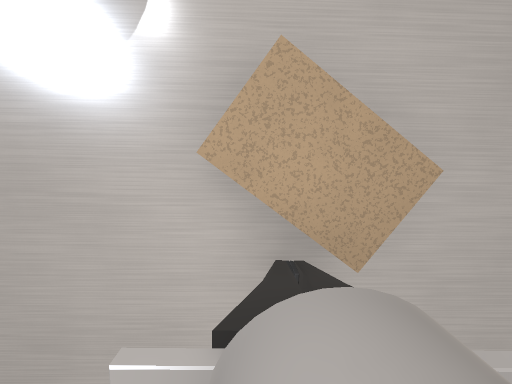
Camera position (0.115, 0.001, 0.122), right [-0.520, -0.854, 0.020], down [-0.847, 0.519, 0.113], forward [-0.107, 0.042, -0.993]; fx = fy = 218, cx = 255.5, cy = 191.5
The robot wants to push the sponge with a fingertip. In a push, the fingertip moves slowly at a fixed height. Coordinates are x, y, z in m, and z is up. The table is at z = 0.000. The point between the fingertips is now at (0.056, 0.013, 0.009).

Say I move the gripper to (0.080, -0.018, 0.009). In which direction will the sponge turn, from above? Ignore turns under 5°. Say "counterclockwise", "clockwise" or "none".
counterclockwise

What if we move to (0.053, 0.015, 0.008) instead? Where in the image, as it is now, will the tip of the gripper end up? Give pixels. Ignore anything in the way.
(288, 277)
